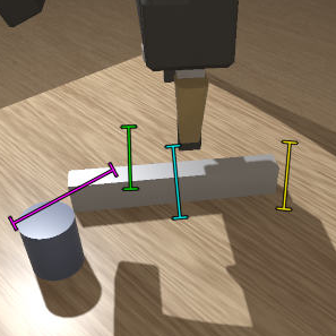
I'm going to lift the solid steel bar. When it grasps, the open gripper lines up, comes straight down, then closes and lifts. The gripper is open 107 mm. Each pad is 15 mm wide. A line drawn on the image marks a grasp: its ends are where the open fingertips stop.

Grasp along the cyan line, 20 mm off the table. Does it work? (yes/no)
yes
